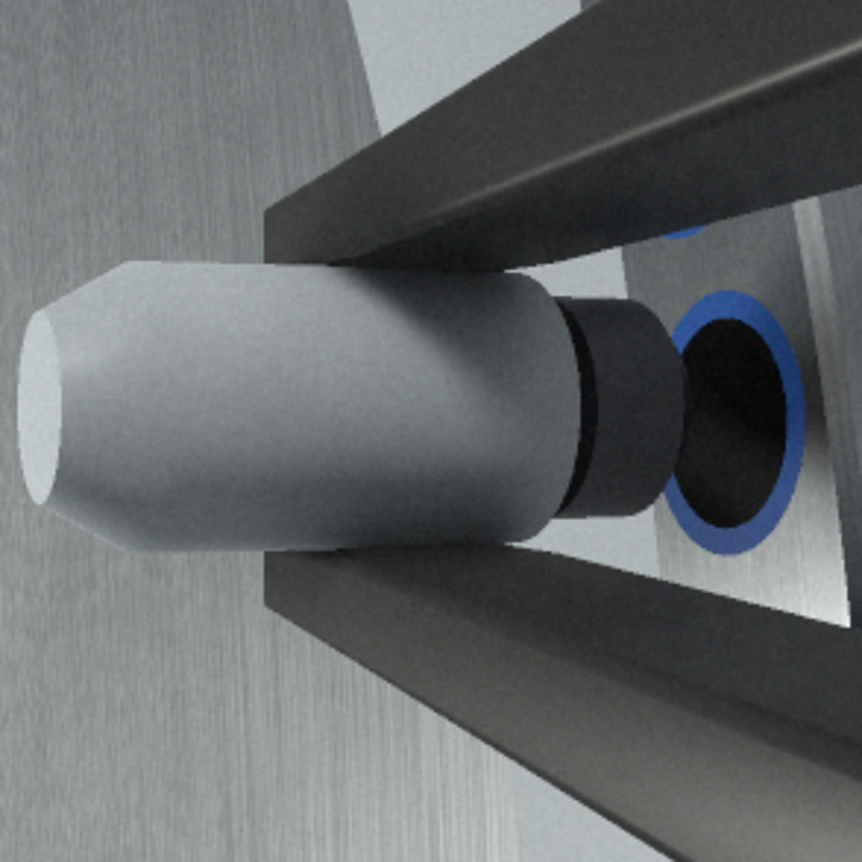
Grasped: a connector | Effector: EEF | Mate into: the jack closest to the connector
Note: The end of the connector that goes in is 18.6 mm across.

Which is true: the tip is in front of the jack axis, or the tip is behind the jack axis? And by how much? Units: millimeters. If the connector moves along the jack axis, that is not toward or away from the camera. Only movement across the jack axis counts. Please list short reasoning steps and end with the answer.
Tip at [649, 407], jack at [724, 423]
Gap along the axis ≈ 9.6 mm
Pushed straight in, it lands at [736, 408]
Its miss has a component of 11.9 px toward the viewer
Scale that way ≈ 6.45 px/mm
Offset = 11.9 / 6.45 = 1.8 mm
Final answer: in front, 1.8 mm
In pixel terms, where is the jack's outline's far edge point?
[666, 422]
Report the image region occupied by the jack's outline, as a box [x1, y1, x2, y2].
[667, 318, 787, 528]
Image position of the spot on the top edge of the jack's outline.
[724, 317]
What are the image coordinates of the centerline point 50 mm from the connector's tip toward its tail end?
[92, 407]
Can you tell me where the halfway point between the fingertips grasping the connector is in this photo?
[367, 407]
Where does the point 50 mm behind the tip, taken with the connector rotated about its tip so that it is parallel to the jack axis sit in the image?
[92, 404]
